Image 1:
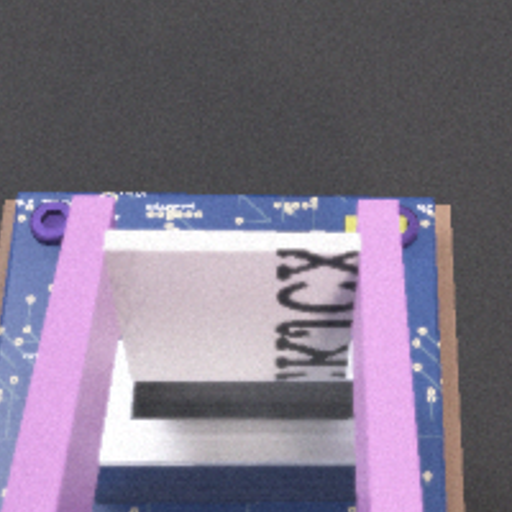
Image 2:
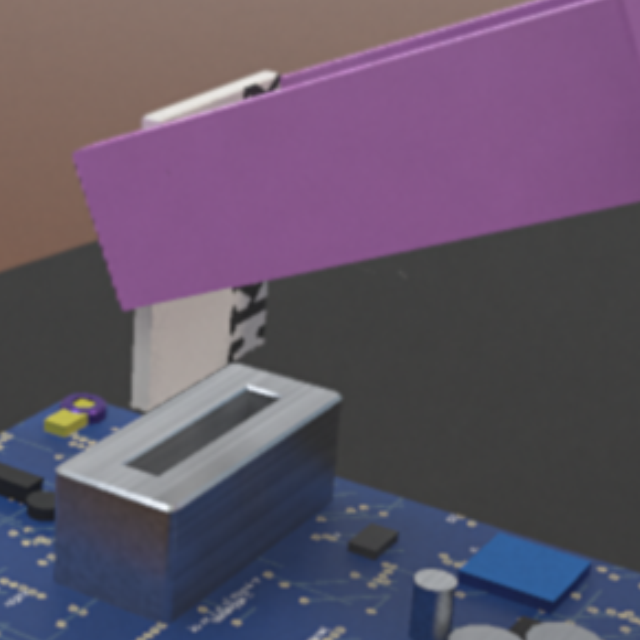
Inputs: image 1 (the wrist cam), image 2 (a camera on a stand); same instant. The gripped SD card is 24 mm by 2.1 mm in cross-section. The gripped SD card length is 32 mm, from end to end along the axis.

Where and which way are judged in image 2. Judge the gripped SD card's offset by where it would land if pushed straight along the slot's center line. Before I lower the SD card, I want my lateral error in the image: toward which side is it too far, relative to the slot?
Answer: The left.

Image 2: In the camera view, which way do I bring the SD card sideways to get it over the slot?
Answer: To the right

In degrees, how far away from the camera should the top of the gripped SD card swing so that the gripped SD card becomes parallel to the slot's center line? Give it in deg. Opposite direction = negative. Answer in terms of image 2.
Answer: 0

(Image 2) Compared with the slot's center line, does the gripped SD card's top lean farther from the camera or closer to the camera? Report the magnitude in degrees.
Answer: 0°
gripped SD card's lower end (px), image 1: (239, 372)
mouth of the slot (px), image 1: (247, 399)
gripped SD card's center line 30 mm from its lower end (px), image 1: (234, 249)
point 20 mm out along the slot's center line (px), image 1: (245, 327)
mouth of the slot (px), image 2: (205, 428)
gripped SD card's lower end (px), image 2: (200, 374)
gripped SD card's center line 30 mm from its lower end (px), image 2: (214, 112)
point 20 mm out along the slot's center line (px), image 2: (214, 261)
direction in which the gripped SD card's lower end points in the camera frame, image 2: [-0.01, 0.93, 0.36]
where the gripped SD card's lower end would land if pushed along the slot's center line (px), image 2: (197, 430)
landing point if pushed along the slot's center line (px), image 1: (240, 394)
